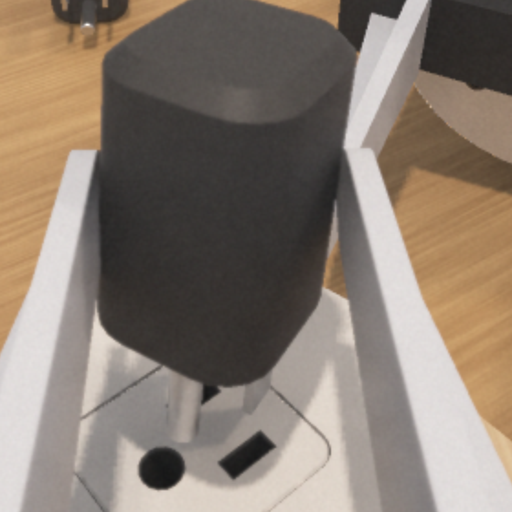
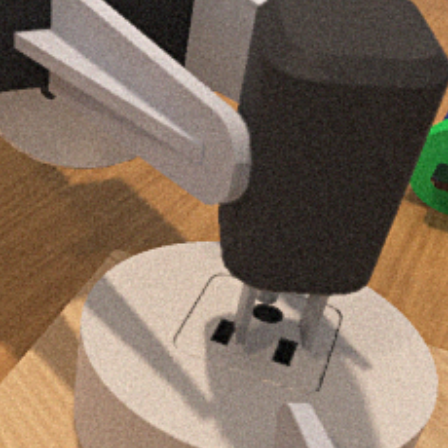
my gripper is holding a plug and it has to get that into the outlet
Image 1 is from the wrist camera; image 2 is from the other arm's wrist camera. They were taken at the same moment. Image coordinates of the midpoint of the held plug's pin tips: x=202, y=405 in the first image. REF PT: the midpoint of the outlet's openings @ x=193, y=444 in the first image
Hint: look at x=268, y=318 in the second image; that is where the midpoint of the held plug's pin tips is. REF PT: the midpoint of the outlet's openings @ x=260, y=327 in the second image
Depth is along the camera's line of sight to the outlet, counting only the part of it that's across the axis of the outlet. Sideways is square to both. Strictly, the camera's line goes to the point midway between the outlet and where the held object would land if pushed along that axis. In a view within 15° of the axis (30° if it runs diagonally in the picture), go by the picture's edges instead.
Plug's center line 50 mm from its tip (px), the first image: x=228, y=113
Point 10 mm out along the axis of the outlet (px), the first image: x=190, y=400
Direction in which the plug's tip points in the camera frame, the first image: [-0.06, 0.91, 0.42]
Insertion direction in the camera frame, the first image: [0.03, 0.86, 0.51]
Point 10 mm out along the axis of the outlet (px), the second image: x=271, y=289
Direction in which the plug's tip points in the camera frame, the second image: [-0.02, 0.71, 0.70]
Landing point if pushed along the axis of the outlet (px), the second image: x=263, y=338
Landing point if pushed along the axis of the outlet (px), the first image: x=203, y=427
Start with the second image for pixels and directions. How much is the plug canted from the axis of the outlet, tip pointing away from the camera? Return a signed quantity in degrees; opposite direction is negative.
8
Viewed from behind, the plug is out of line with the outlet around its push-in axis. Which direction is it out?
Counterclockwise
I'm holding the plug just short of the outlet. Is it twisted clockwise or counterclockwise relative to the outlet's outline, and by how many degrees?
Counterclockwise, 21 degrees.
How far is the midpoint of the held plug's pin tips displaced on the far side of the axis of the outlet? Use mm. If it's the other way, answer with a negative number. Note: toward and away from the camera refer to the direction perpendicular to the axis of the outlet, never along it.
-3.2
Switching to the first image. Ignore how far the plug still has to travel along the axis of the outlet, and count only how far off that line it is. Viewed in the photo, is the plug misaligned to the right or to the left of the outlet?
Right
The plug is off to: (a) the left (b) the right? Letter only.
b
